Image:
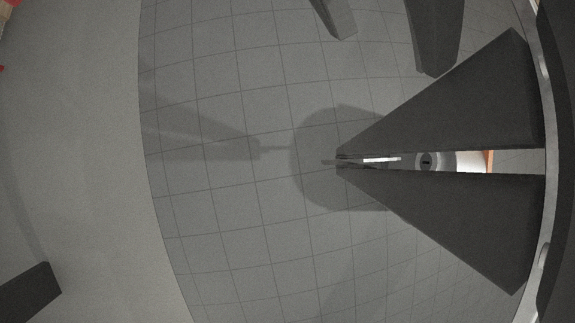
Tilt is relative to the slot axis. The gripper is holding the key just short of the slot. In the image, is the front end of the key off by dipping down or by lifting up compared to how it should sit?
up
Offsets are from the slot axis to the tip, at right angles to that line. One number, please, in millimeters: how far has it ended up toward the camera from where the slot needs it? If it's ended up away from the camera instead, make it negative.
-5 mm
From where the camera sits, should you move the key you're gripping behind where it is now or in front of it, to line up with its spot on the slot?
In front
